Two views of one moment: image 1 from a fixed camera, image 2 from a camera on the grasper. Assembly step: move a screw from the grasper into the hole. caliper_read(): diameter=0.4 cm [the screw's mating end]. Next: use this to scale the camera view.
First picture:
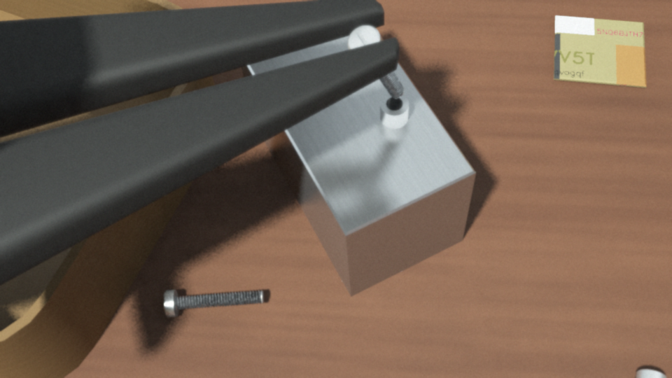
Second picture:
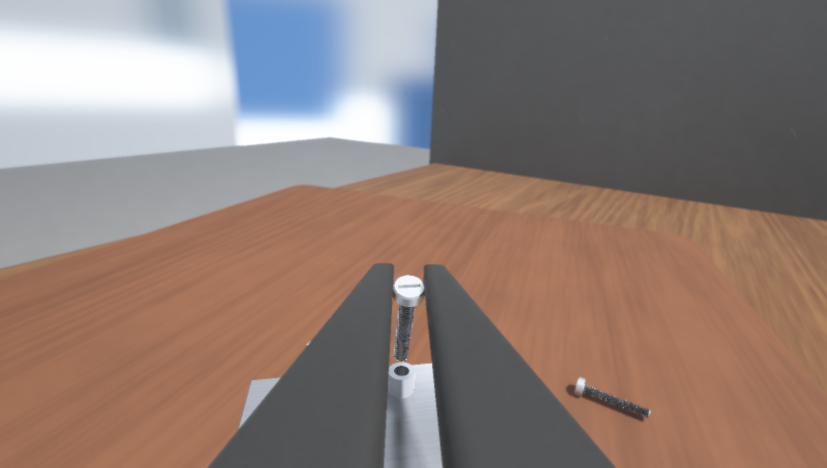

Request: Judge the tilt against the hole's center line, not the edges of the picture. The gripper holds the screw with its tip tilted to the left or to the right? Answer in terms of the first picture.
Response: The tip is tilted to the right.

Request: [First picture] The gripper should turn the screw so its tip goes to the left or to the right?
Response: So the tip goes to the left.

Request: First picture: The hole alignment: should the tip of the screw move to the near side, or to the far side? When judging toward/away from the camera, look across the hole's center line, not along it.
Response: near side

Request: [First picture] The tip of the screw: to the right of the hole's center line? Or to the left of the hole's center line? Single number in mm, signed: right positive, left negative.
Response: 1

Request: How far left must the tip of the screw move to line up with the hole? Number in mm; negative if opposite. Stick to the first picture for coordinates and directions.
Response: 1

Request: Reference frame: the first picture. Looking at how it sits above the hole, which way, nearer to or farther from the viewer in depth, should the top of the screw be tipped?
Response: Away from the viewer

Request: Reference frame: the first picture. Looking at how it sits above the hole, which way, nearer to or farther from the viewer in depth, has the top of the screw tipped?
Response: Toward the viewer

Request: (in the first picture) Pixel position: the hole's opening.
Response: (394, 103)

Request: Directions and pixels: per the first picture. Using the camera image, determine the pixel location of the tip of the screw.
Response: (397, 91)

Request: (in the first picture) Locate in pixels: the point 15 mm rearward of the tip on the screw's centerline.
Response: (379, 64)

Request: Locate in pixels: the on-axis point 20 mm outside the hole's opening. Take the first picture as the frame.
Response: (395, 55)

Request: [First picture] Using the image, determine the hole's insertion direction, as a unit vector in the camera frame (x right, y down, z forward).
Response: [0.05, 0.48, 0.87]

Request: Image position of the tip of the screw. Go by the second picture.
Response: (400, 355)

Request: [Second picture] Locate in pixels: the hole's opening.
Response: (401, 370)

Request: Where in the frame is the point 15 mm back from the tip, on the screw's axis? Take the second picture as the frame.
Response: (405, 320)

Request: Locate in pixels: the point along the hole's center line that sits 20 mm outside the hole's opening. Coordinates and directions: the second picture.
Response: (403, 307)

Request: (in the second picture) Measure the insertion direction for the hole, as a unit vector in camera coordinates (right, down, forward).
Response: [-0.04, 0.94, 0.34]

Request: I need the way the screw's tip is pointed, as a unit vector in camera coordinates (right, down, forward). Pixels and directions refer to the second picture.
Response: [-0.09, 0.77, 0.63]

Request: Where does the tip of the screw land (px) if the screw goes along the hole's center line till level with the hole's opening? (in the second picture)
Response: (400, 368)

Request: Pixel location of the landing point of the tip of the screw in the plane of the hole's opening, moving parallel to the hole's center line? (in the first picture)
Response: (396, 101)
